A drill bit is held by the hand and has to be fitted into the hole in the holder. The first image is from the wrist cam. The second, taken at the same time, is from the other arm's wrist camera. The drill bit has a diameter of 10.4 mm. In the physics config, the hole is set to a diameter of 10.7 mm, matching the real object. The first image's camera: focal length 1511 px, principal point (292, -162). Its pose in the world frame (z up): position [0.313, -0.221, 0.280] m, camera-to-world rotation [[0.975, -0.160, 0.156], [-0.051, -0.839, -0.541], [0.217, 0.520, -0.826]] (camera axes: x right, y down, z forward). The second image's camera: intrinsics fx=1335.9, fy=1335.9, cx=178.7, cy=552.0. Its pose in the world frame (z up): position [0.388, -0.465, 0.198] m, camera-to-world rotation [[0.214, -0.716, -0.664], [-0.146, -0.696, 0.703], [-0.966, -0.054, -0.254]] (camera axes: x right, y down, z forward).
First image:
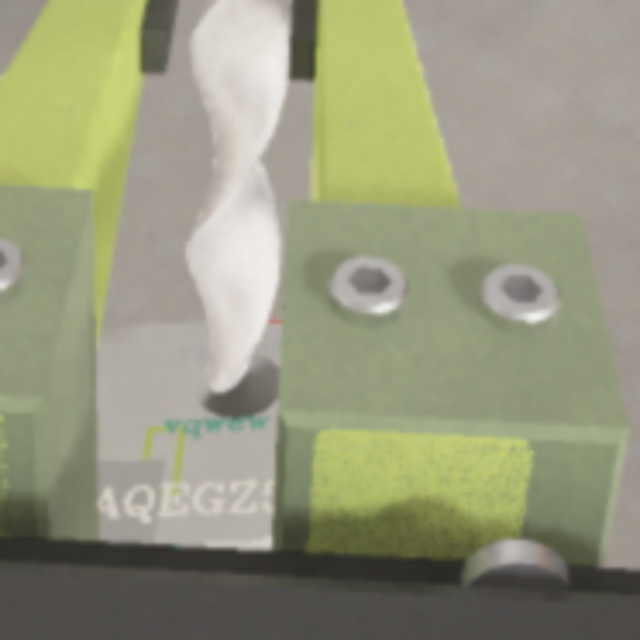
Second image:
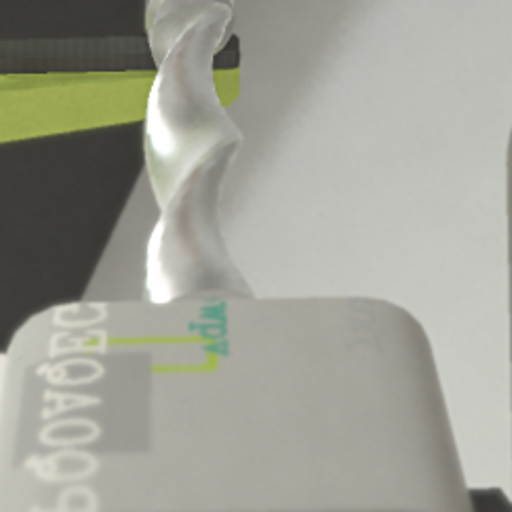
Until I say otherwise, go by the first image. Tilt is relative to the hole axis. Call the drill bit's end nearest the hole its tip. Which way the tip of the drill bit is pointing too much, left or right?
It points too much to the left.
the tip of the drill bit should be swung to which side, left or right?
right
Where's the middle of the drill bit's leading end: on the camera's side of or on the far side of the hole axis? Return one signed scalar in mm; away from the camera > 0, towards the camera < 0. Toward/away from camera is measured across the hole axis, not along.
-7.1
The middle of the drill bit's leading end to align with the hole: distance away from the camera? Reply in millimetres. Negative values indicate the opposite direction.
7.1
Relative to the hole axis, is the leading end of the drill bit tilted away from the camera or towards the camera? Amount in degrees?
1° away
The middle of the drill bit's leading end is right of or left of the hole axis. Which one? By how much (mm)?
0.8 mm left
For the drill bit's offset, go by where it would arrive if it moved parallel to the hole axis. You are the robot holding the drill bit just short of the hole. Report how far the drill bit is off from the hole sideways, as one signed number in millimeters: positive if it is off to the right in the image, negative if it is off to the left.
-0.8 mm
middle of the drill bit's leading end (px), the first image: (229, 358)
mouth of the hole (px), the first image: (240, 385)
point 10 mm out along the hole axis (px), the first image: (232, 321)
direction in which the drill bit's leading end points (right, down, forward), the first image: [-0.04, 0.90, 0.42]
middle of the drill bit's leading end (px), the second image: (199, 312)
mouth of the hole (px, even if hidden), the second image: (285, 384)
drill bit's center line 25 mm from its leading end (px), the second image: (194, 154)
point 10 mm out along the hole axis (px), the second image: (278, 319)
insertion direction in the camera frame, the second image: [0.01, 0.68, -0.73]
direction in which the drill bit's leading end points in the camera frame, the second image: [0.01, 0.77, -0.64]
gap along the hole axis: 11.0 mm
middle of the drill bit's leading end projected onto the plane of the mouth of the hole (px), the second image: (201, 383)
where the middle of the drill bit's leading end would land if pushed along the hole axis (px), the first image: (239, 430)
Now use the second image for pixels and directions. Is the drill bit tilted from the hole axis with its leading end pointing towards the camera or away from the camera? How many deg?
7° away
